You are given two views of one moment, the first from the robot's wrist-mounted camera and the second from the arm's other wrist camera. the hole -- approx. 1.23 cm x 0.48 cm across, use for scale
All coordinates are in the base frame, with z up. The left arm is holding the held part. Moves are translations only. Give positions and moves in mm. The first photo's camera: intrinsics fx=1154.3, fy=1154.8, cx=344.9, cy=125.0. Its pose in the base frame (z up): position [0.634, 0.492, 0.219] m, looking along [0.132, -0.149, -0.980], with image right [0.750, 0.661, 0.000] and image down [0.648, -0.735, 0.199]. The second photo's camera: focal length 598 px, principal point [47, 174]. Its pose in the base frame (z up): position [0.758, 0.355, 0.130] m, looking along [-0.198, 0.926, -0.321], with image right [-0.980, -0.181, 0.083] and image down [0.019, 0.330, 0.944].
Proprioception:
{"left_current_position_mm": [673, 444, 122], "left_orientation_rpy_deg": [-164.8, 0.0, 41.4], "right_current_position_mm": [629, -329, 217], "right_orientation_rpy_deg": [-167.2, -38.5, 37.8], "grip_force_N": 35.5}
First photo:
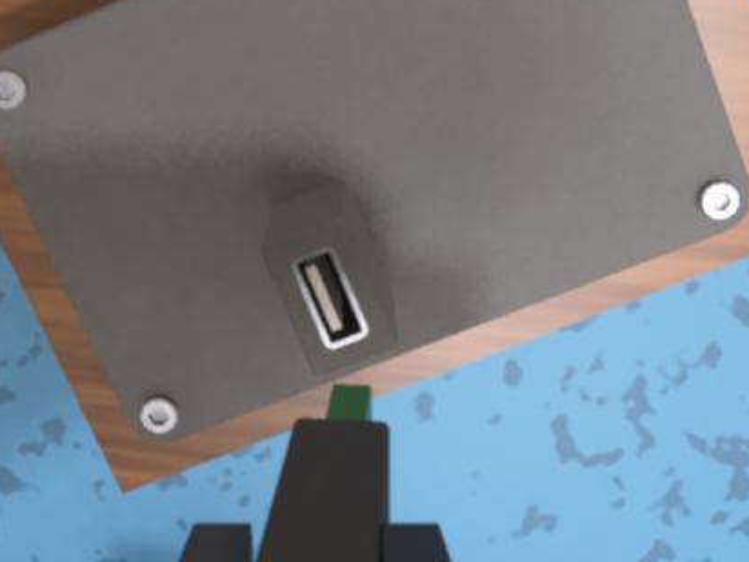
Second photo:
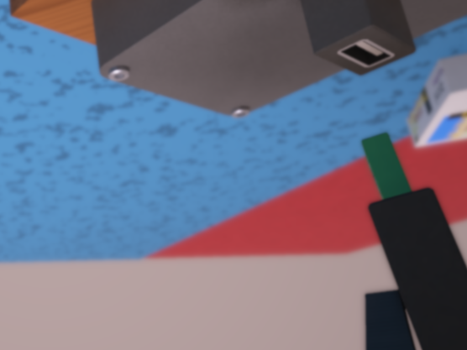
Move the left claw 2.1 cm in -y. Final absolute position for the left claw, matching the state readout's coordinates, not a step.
[673, 423, 122]
